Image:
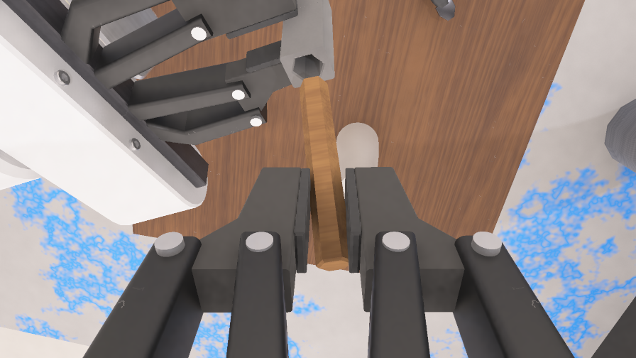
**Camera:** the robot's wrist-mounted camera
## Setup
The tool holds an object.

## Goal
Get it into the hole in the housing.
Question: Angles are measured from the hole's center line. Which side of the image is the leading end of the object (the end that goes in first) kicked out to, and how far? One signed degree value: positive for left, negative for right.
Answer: 5°
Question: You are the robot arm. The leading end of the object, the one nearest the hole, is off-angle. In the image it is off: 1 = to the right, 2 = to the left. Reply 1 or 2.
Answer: 2
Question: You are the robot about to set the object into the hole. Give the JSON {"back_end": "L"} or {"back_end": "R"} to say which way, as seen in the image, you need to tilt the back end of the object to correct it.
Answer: {"back_end": "L"}
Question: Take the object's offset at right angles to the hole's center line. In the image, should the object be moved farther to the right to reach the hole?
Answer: No
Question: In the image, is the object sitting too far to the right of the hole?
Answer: Yes
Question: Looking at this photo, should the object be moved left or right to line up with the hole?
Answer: It should be moved left.
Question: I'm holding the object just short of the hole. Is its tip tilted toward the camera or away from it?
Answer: Toward the camera.
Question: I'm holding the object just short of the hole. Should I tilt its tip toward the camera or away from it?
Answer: Away from the camera.
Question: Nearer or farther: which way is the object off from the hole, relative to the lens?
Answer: Nearer
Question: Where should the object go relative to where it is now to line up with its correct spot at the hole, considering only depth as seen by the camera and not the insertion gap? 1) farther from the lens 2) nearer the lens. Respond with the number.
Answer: 1
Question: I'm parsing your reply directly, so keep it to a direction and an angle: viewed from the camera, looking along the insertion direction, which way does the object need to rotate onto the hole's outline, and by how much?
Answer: counterclockwise 7°
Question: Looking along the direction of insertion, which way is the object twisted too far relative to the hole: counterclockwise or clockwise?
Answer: clockwise
